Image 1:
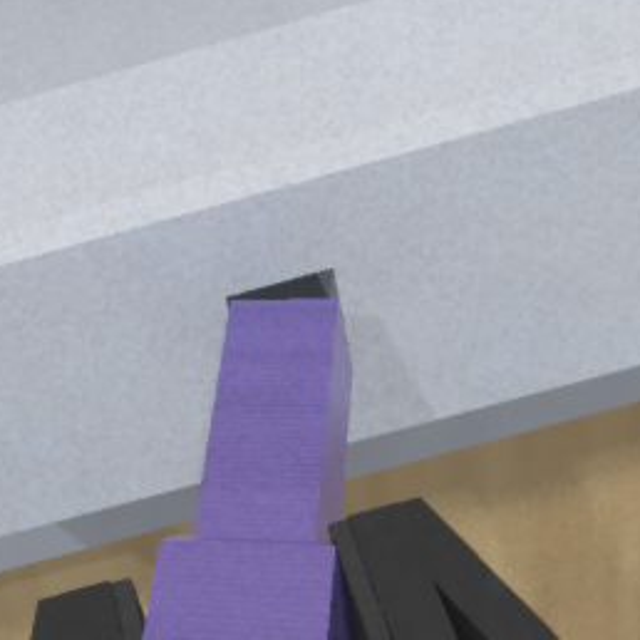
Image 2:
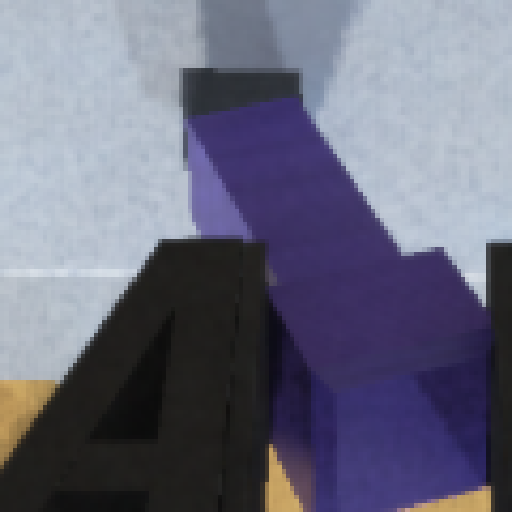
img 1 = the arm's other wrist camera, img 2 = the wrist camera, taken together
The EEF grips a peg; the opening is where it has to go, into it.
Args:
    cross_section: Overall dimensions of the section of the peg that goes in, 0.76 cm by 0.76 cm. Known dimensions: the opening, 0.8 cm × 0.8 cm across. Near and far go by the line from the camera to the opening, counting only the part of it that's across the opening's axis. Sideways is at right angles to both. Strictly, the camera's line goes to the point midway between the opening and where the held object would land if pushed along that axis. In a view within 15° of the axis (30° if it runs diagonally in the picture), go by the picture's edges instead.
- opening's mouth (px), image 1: [288, 321]
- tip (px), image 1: [292, 335]
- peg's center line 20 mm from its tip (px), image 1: [262, 579]
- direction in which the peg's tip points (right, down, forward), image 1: [0.23, -0.64, 0.73]
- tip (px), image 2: [243, 157]
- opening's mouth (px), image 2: [242, 120]
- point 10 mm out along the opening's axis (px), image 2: [233, 212]
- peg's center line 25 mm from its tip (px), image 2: [382, 389]
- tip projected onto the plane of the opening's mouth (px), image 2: [245, 134]
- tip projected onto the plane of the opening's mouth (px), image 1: [283, 311]
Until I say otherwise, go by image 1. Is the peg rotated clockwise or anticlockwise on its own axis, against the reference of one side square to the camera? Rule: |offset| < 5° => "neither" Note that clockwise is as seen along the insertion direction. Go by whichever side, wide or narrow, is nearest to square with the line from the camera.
anticlockwise
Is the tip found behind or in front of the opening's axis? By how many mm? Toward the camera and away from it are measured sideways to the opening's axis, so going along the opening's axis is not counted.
in front, 1 mm
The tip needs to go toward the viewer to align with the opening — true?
no
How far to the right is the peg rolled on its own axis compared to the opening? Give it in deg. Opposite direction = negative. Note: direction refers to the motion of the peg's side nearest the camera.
-0.4
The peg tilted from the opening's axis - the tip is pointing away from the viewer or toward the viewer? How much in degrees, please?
toward, 0.6°
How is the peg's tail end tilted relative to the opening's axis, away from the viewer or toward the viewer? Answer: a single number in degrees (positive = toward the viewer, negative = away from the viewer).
-0.6
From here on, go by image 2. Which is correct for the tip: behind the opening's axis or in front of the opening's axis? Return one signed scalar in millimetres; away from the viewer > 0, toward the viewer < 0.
1
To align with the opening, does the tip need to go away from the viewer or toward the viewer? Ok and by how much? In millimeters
toward, 1 mm
